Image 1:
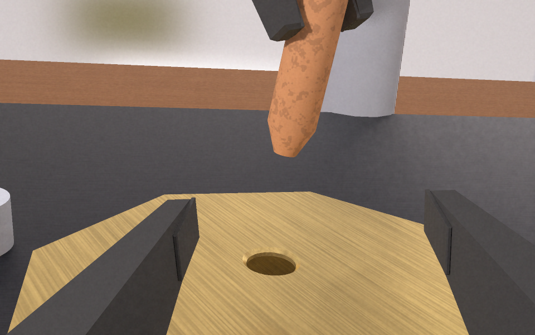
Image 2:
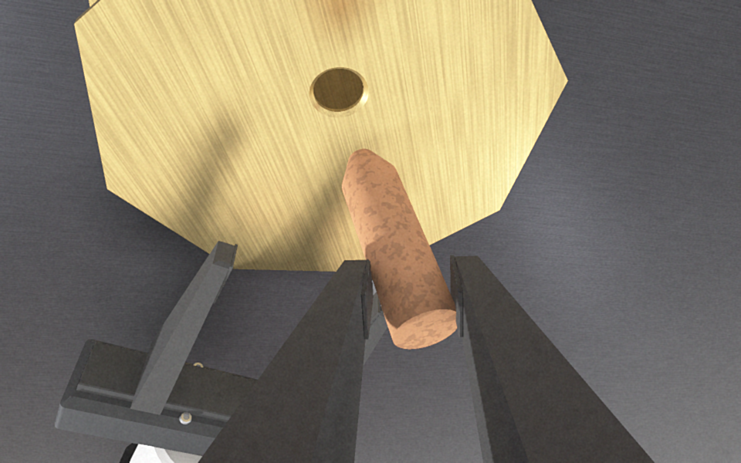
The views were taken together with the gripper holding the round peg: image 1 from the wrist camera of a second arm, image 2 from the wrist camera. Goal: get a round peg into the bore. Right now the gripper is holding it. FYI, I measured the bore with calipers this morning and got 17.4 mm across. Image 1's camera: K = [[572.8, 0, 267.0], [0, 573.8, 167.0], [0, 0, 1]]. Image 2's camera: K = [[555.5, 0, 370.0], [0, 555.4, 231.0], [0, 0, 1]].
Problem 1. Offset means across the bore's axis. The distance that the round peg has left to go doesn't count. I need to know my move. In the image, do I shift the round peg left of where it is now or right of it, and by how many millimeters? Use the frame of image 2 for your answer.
Left of it, 3.7 mm

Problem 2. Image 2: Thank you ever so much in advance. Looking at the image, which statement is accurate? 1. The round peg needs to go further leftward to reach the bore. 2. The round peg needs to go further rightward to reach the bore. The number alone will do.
1

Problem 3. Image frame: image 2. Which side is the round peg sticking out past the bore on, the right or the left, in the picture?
right

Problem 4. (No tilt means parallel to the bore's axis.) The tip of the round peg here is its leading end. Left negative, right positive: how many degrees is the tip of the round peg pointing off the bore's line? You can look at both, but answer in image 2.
-8.0°

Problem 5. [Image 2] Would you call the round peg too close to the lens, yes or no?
Yes

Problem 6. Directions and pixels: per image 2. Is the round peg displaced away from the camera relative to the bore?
No

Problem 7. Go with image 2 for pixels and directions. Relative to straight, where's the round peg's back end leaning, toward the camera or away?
It's leaning away from the camera.

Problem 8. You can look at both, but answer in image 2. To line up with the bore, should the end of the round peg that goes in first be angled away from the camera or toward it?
away
